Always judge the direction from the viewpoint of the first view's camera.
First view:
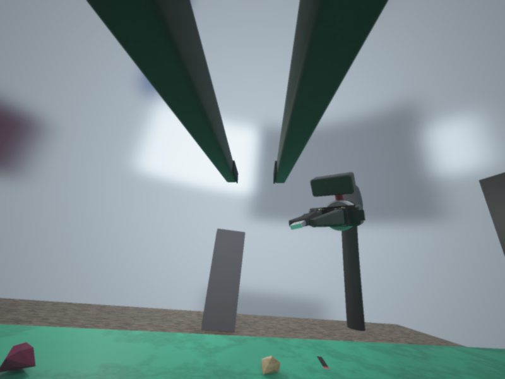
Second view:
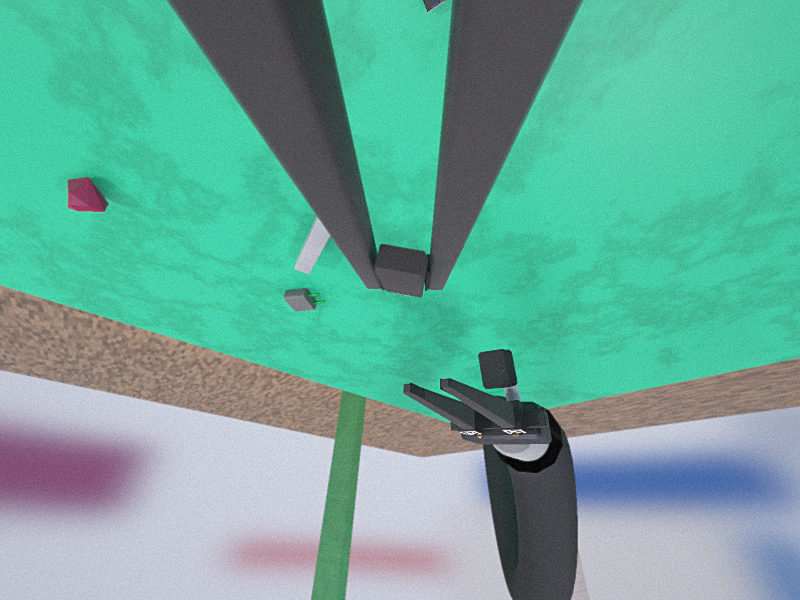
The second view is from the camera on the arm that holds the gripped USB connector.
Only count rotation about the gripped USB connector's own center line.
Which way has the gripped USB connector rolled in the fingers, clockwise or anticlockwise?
anticlockwise

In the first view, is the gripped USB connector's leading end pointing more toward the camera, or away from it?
toward
